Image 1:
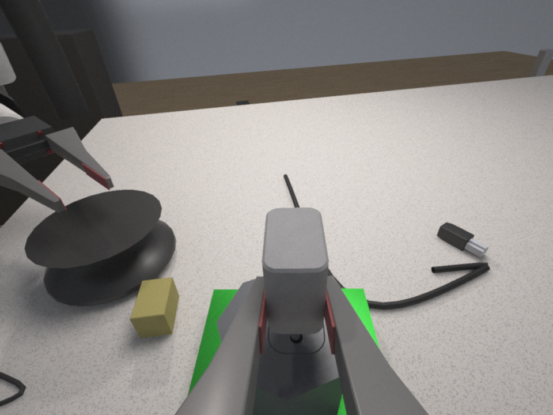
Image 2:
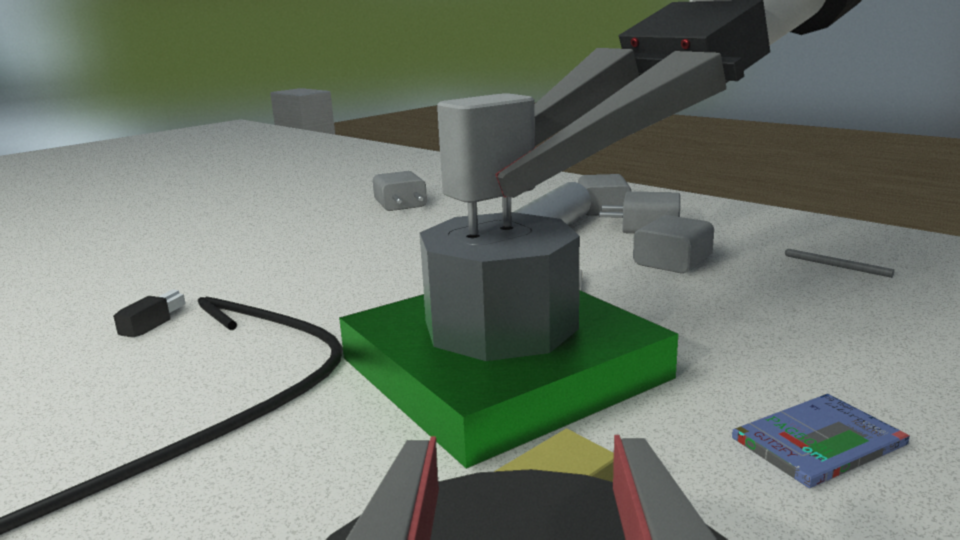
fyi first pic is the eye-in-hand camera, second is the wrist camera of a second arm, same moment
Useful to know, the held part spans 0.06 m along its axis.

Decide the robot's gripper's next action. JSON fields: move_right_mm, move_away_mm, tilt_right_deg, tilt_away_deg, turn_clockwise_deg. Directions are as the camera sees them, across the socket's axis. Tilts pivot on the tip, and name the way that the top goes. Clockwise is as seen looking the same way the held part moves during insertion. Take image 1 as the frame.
{"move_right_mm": 0.4, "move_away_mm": 0.1, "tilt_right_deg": 0, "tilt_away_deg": 0, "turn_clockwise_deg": 0}
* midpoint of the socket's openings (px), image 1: (295, 320)
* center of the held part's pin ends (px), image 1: (295, 319)
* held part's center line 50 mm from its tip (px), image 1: (294, 251)
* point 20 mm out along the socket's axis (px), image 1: (295, 296)
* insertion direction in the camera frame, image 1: [0.04, 0.81, 0.58]
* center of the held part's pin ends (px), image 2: (490, 230)
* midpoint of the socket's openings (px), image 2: (490, 232)
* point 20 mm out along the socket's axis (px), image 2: (488, 190)
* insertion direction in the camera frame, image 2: [0.04, 0.94, 0.35]
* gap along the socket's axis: 1.0 mm
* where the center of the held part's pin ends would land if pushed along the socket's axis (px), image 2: (490, 232)
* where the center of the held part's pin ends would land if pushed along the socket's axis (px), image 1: (295, 320)
